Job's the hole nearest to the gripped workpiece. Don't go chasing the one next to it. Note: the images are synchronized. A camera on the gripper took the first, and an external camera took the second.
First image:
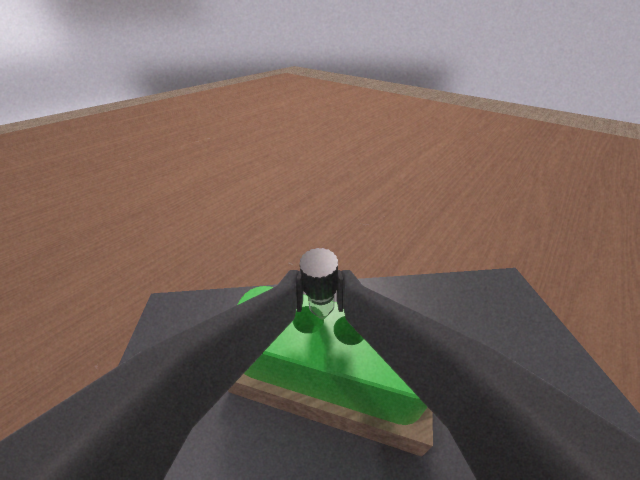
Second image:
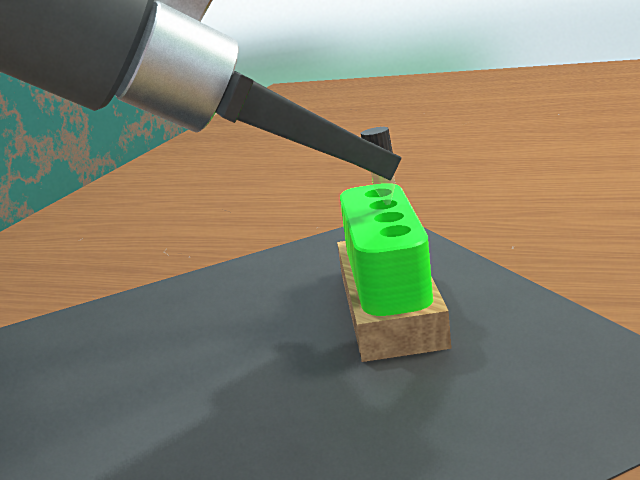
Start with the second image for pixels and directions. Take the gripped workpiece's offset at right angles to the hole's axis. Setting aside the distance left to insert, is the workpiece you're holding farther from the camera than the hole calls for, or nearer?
Nearer
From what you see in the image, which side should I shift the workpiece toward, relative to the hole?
The left
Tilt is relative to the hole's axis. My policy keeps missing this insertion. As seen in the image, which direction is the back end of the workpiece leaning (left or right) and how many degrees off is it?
Left, 4 degrees
